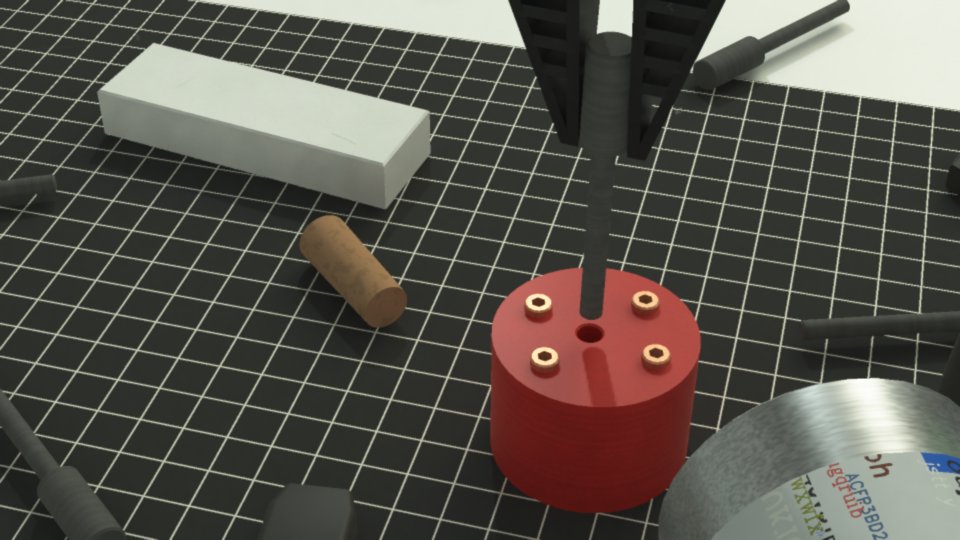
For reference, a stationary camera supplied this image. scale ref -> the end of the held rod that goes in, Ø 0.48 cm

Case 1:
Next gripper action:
It's lined up and straight, so slide it straight in.
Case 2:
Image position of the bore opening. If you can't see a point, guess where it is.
[589, 333]
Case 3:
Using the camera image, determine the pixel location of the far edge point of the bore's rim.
[590, 324]
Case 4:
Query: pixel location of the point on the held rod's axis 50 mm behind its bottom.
[606, 115]
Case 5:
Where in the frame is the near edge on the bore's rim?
[589, 341]
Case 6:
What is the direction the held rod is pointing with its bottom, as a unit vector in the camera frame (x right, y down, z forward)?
[-0.01, 0.77, 0.64]
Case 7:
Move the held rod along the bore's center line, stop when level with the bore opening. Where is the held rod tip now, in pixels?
[589, 332]
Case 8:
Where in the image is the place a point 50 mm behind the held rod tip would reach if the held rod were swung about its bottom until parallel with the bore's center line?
[604, 115]
